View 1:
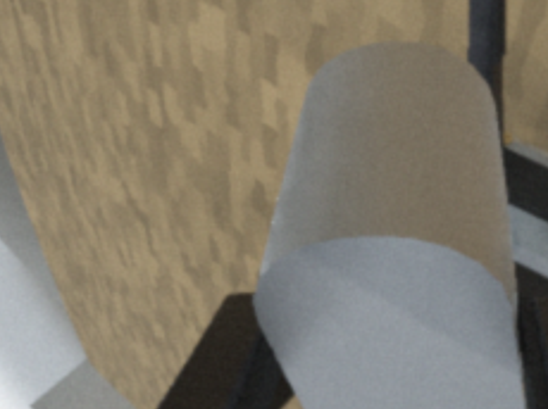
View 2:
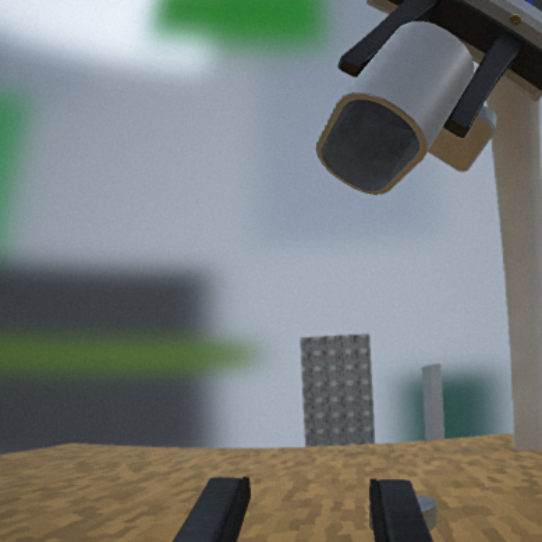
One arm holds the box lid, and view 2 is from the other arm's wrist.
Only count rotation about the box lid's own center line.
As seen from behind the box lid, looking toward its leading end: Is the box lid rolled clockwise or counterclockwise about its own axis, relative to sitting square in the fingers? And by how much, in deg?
Counterclockwise, 7.9 deg
